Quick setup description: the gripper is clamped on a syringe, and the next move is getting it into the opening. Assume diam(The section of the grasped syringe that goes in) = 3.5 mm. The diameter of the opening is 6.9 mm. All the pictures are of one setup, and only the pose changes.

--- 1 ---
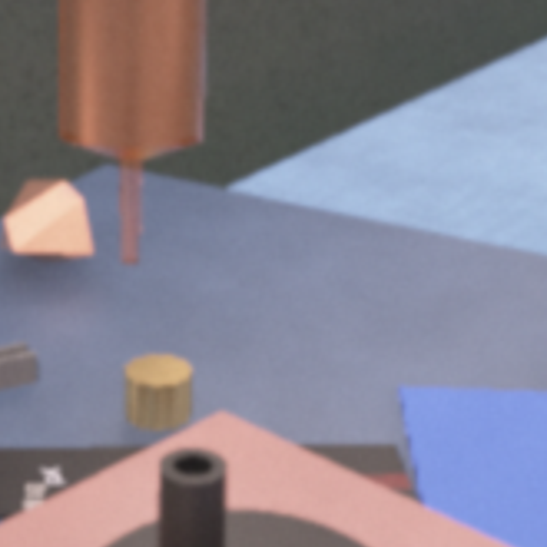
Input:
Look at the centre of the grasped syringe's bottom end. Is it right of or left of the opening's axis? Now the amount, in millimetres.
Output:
left, 10.5 mm

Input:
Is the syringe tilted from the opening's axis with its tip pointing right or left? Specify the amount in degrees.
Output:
0°

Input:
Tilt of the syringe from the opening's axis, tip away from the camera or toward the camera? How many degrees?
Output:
toward, 10°

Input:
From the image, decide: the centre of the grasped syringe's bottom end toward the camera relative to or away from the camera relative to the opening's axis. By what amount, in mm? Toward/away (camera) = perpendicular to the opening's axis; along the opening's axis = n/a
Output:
away, 2.0 mm

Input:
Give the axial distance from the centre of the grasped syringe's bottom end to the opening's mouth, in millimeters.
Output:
35.5 mm

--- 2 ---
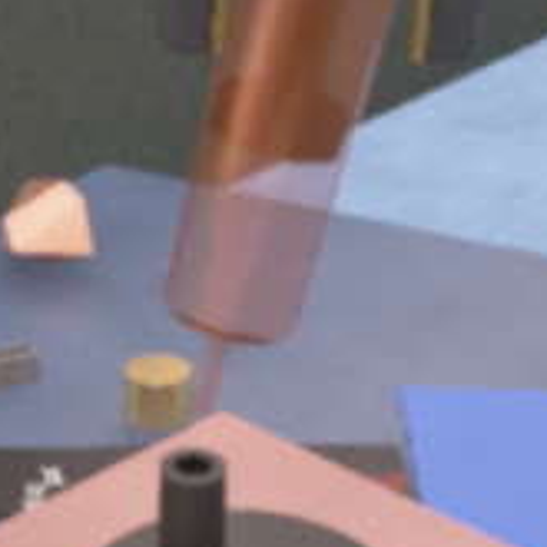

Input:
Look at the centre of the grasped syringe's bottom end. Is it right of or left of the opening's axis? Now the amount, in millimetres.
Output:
right, 1.2 mm

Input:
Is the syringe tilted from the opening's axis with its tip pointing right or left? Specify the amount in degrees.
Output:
left, 12°

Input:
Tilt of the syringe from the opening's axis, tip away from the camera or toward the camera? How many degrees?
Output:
away, 1°

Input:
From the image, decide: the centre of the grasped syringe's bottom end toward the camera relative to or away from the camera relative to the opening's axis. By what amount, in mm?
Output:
toward, 0.5 mm

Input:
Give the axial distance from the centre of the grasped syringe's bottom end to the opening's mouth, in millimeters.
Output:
10.4 mm

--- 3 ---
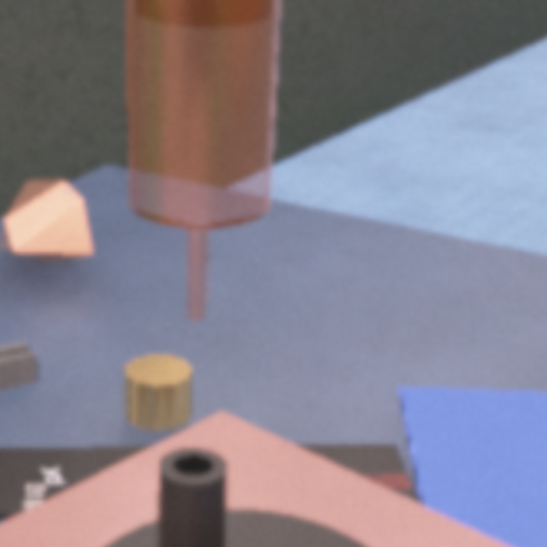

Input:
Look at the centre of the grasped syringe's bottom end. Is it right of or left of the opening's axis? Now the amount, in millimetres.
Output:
left, 0.1 mm

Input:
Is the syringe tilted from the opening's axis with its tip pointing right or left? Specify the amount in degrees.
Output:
0°

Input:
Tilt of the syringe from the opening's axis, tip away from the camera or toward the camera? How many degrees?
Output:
0°

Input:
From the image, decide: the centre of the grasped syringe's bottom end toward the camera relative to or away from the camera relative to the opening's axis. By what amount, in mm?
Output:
away, 1.4 mm

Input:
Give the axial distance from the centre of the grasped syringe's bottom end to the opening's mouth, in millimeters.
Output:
26.5 mm
